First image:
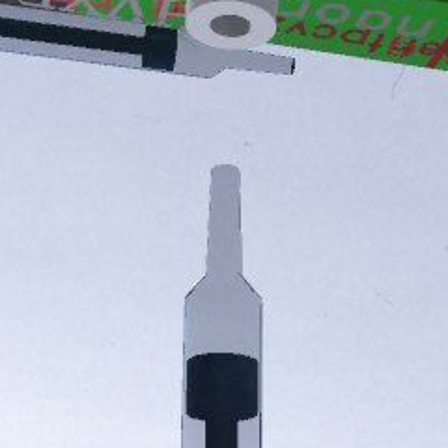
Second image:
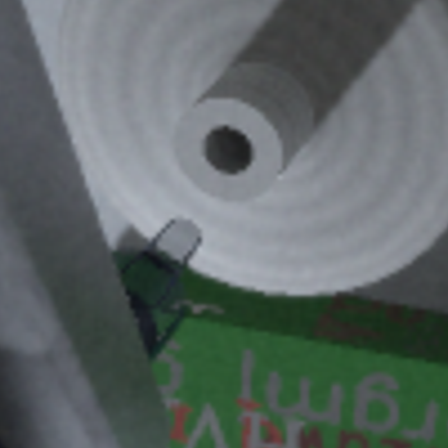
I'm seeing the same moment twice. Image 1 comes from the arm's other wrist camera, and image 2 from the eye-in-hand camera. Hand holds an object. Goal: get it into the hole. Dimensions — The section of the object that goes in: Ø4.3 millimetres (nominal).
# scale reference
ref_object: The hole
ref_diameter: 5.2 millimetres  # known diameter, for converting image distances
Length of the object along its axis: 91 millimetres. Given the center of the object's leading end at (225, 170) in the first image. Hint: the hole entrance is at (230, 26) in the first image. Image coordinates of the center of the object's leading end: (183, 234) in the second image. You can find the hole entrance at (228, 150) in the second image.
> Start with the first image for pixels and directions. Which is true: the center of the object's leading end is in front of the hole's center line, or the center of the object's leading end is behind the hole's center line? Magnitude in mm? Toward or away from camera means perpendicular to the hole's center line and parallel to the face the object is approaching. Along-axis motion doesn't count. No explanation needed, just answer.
2.8 mm behind
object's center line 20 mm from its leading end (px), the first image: (223, 328)
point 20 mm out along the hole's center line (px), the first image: (225, 175)
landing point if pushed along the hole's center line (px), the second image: (232, 176)
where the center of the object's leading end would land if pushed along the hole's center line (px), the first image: (230, 38)
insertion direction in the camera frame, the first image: [0.02, -0.96, 0.29]
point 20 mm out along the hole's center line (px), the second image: (172, 213)
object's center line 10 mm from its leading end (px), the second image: (154, 270)
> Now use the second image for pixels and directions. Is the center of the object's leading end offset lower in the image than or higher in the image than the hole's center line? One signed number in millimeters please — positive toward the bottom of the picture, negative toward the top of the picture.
2.8
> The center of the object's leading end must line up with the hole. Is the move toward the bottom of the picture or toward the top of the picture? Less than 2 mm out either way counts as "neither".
up
